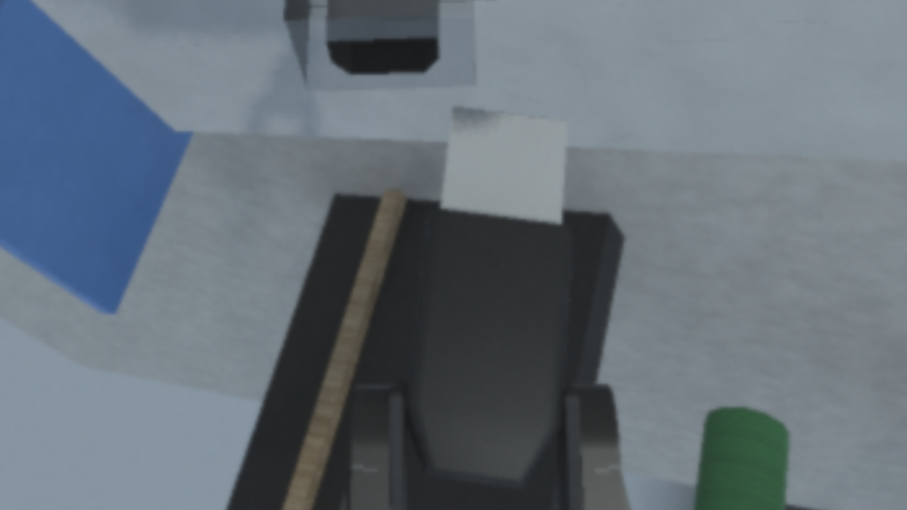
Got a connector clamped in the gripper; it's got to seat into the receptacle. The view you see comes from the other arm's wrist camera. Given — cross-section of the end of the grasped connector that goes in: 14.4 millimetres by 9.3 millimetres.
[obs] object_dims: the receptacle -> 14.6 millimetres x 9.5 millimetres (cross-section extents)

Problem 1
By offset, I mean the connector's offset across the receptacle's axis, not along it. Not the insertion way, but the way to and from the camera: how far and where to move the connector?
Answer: 1.5 mm closer to the camera
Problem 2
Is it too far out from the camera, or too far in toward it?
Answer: Too far out from the camera, 1.5 mm.
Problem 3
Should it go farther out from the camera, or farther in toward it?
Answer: Farther in toward the camera, 1.5 mm.
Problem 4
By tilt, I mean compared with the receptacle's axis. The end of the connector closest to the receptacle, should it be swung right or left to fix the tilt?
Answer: It should be swung left.
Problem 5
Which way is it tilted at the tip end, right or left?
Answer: right
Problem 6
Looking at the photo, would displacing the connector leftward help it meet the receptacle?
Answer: Yes
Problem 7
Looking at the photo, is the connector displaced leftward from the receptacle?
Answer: No
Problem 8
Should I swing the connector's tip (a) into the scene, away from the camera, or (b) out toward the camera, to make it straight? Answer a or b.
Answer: a
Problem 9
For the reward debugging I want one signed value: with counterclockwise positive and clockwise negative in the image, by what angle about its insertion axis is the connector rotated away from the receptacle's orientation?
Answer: -5°
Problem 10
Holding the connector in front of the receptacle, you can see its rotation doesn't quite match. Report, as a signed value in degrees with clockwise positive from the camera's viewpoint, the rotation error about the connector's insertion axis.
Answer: +5 degrees
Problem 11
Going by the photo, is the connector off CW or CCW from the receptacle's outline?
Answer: It's off 5° CW.
